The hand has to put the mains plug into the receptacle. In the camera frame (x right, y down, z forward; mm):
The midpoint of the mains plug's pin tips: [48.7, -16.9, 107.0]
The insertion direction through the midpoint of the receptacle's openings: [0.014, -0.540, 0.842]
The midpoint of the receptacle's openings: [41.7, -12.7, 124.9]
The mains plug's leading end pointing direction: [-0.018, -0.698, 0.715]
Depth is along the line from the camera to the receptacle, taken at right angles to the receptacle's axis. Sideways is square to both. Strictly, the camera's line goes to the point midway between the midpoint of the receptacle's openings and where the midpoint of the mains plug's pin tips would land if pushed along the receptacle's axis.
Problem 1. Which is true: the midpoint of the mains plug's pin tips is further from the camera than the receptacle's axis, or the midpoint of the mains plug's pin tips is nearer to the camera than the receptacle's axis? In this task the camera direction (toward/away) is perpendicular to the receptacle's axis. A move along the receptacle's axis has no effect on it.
nearer

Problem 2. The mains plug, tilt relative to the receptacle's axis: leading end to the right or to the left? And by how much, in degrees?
6° right

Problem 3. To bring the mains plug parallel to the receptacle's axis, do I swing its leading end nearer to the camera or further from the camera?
further

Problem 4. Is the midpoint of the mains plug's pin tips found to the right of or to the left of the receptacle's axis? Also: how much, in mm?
14.1 mm right
